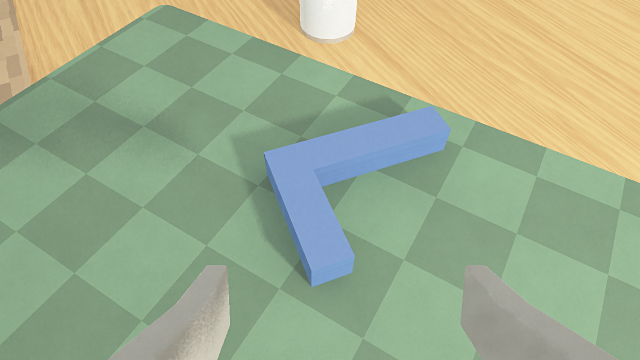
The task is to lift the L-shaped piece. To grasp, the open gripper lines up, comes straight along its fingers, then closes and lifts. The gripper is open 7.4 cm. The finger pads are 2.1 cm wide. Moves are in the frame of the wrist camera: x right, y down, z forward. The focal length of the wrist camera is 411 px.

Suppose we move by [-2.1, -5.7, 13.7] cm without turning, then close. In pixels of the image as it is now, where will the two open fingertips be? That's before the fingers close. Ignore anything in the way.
[243, 148] and [357, 148]

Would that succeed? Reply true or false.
false
